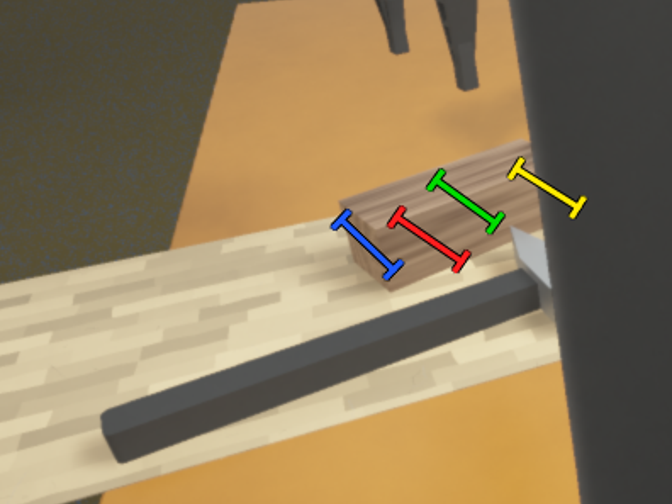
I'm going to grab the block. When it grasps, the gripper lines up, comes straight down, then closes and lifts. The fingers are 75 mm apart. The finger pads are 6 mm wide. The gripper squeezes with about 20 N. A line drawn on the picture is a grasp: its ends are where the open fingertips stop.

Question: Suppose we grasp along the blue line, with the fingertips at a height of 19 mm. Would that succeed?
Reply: Yes.
